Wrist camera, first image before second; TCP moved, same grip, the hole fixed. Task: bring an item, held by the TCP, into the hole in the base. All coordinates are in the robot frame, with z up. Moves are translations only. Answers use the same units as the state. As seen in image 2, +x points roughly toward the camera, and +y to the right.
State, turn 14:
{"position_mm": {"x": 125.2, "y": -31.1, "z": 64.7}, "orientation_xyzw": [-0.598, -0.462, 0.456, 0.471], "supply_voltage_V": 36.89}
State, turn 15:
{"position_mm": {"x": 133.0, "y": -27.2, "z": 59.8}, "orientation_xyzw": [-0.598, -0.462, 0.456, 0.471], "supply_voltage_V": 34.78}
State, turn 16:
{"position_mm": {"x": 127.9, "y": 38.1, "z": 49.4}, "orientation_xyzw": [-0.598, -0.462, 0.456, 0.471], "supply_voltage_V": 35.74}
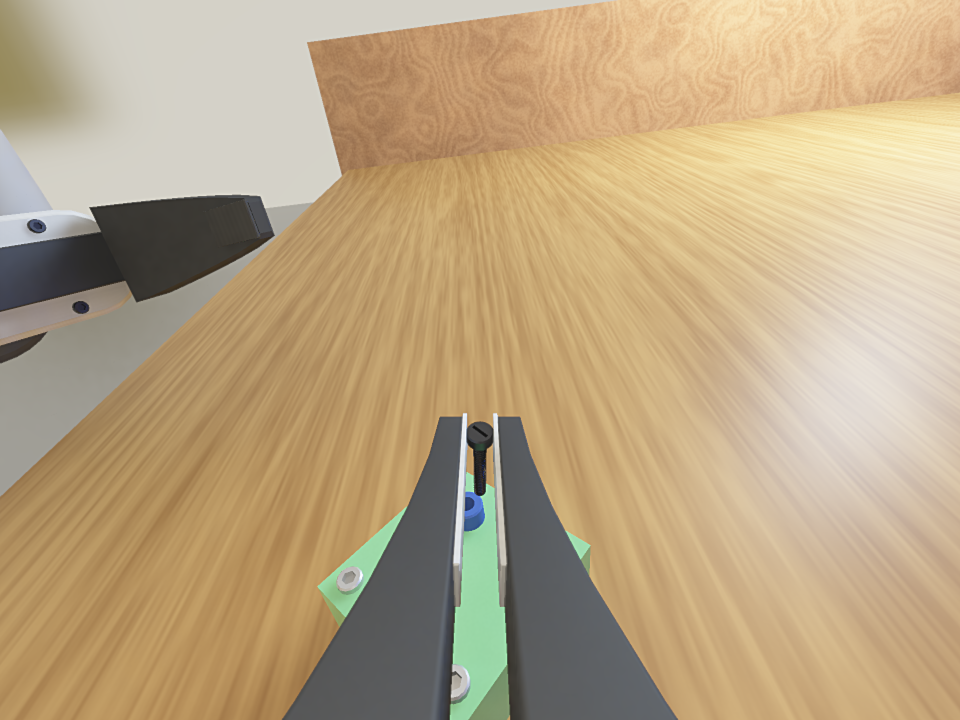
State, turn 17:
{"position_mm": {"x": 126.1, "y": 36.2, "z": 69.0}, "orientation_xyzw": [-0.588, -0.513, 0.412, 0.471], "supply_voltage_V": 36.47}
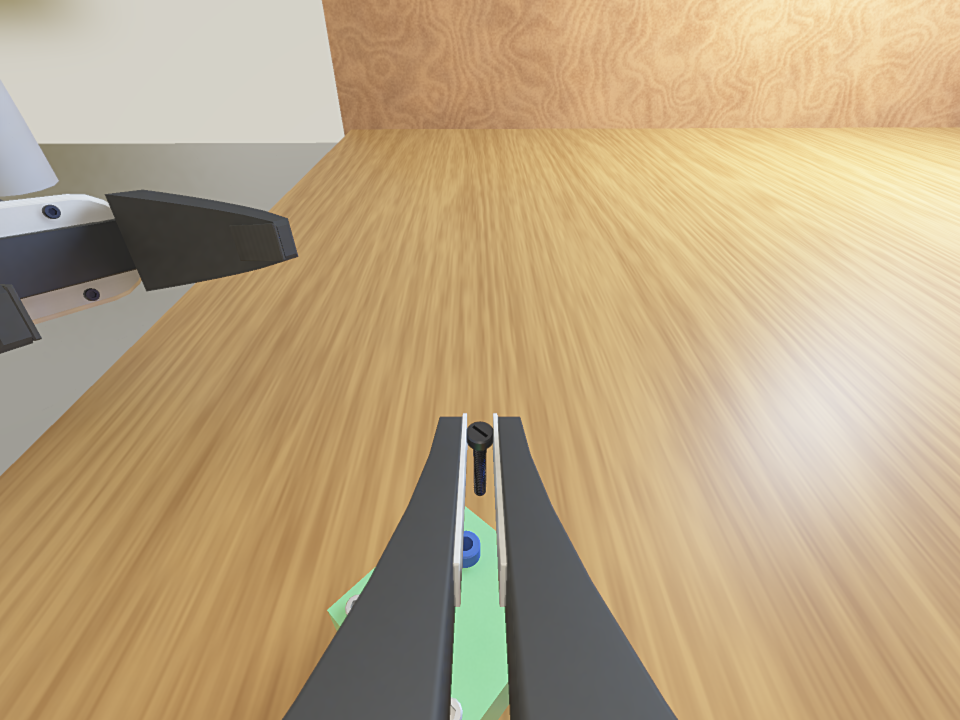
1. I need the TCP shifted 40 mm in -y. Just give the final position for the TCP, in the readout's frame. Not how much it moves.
{"x": 126.1, "y": -3.8, "z": 69.0}
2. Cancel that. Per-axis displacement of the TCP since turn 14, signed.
{"x": 0.9, "y": 67.3, "z": 4.3}
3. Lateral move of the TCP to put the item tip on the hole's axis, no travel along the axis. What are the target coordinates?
{"x": 124.5, "y": 32.3, "z": 69.0}
